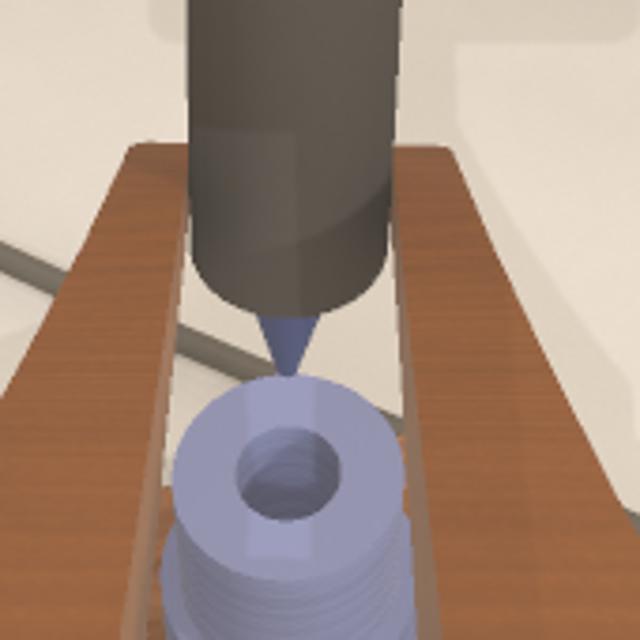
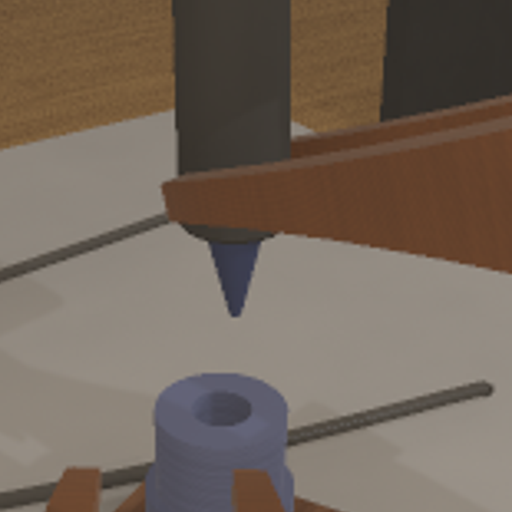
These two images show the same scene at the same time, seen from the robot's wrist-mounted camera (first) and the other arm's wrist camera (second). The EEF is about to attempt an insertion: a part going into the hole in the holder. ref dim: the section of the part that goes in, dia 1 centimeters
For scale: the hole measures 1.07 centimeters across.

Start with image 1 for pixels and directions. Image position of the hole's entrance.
(288, 472)

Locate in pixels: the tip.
(287, 368)

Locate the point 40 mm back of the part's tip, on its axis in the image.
(293, 41)

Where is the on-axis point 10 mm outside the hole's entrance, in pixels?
(286, 411)

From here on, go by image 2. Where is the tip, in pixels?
(235, 314)

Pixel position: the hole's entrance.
(221, 408)

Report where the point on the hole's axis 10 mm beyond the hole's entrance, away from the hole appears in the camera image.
(222, 360)

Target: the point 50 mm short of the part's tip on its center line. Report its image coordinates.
(231, 12)

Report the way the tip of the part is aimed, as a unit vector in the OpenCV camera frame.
[0.02, 0.92, 0.38]

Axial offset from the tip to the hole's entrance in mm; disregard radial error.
20.0 mm

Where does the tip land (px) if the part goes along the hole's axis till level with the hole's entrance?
(232, 413)

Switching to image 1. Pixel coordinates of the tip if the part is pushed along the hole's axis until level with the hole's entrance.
(290, 494)

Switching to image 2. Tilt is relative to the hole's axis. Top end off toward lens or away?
away

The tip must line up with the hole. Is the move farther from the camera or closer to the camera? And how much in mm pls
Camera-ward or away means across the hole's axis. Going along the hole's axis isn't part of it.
farther, 1.4 mm

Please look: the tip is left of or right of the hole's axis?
right
